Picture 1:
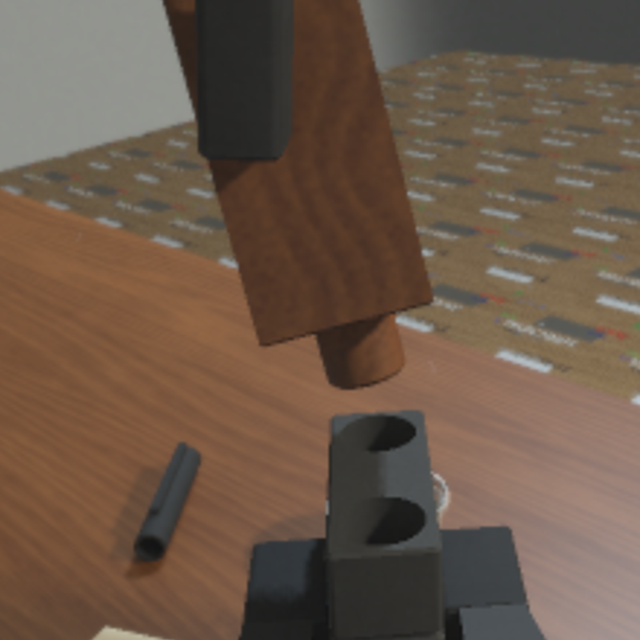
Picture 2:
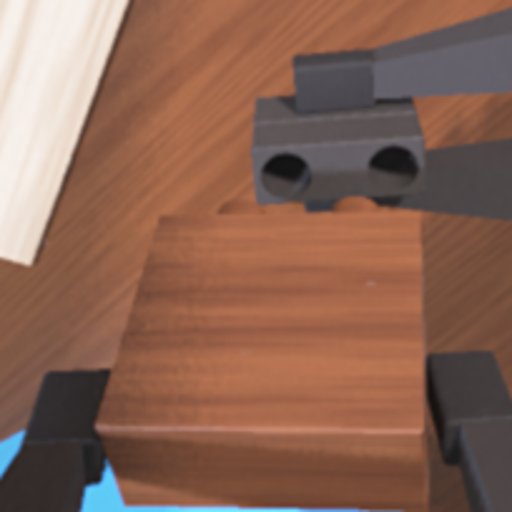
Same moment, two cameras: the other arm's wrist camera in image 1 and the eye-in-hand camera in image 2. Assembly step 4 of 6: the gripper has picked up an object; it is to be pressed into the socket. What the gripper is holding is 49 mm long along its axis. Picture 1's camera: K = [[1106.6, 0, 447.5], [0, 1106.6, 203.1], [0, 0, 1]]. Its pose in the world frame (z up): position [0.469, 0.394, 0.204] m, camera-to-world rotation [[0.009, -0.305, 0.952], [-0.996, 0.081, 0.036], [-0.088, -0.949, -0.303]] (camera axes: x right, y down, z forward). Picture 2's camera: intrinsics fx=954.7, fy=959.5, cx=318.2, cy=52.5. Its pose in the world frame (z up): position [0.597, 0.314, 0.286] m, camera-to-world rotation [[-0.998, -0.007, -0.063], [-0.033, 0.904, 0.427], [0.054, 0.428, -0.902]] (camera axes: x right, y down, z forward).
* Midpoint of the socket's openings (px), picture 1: (380,473)
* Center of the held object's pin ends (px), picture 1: (366,350)
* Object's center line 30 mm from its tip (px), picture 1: (302,107)
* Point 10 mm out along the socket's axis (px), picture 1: (376,395)
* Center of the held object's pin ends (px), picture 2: (299,214)
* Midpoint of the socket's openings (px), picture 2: (339,172)
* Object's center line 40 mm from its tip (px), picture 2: (272,414)
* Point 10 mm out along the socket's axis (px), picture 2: (342,200)
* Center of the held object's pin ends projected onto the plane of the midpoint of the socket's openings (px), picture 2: (298,179)
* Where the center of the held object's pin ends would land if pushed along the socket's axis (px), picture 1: (371,442)

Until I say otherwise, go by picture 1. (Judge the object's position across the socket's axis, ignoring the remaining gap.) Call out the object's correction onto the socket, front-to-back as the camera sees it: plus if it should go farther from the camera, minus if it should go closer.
-7.7 mm

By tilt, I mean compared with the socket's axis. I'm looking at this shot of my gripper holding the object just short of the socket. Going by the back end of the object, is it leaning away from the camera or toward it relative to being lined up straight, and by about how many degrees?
Away from the camera, 7.0°

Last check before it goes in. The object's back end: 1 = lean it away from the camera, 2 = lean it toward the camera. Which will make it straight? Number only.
2

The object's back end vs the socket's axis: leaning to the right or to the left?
Left

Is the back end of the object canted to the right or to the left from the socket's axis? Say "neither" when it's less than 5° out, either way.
Left

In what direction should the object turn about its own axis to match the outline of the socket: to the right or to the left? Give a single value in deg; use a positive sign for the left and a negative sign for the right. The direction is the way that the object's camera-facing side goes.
1.4

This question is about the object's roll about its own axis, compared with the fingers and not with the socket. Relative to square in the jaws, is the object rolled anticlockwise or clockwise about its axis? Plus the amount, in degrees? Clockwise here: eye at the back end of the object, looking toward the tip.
Anticlockwise, 5.8°
